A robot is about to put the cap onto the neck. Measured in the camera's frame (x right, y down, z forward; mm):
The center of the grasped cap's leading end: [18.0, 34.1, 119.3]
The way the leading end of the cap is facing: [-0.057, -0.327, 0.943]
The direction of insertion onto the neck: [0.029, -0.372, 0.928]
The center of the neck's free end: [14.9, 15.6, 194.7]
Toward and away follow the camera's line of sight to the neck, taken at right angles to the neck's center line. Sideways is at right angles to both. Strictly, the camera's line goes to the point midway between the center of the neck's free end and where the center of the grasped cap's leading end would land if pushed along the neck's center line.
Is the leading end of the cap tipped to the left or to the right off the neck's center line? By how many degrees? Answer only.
5.3° left
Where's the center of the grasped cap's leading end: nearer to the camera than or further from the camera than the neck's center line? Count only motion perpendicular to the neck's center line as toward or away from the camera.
nearer
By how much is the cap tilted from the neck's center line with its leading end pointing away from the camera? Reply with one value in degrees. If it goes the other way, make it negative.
1.9
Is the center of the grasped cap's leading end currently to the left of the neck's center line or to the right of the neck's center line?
right
